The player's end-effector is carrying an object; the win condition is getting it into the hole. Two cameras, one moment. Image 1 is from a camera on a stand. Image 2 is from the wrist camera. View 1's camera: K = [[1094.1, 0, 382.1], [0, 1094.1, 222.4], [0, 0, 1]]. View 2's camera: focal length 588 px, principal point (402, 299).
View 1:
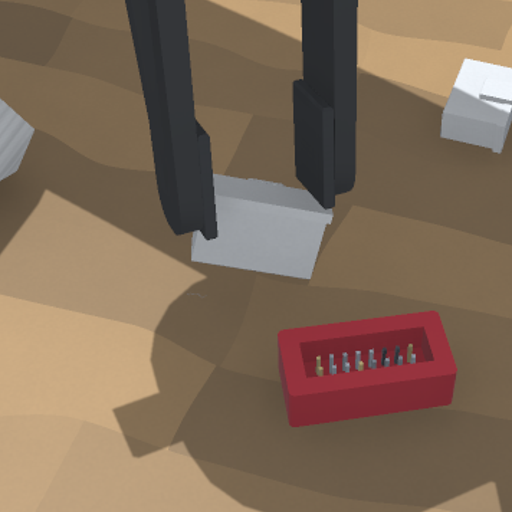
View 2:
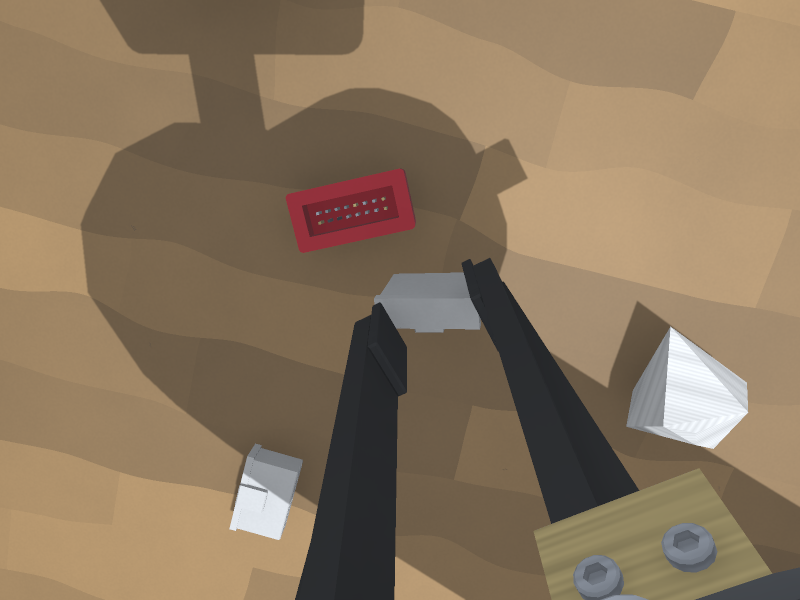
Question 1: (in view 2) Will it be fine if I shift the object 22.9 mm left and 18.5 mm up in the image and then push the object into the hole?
Not yet. Swing the object's tail end 12° right and 15° up in the image, pivoting on its leading end. Twist it 7° counterclockwise, as seen from its tail end. Then make that move, and guide it straight in.

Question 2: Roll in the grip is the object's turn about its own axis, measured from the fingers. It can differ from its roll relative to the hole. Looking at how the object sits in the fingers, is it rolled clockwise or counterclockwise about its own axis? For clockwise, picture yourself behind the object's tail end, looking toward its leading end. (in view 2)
Clockwise

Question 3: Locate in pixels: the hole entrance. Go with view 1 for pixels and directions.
(366, 351)

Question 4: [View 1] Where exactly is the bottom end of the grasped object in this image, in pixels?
(250, 260)

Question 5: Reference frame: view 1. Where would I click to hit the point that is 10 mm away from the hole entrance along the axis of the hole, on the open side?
(369, 315)

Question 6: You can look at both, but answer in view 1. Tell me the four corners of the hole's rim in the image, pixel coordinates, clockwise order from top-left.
(299, 342), (423, 326), (434, 360), (306, 378)

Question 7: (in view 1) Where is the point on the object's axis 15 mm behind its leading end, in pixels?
(267, 194)

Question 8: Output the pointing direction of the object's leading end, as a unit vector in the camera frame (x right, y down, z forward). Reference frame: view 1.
[-0.27, 0.84, 0.46]

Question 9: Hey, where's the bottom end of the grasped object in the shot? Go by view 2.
(439, 285)

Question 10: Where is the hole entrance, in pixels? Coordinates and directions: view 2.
(350, 211)

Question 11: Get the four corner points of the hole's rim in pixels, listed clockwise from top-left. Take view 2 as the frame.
(301, 205), (392, 185), (399, 217), (309, 237)

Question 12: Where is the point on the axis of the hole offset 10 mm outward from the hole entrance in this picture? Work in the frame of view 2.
(344, 214)

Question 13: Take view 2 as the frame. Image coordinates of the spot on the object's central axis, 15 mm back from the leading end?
(426, 313)

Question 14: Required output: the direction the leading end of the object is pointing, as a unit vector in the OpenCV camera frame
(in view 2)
[0.26, -0.45, 0.86]

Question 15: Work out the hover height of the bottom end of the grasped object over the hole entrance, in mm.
3.6 mm

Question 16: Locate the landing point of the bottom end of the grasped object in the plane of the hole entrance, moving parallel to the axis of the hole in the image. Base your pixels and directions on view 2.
(439, 283)

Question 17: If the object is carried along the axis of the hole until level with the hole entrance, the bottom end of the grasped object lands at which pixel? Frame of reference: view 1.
(251, 273)
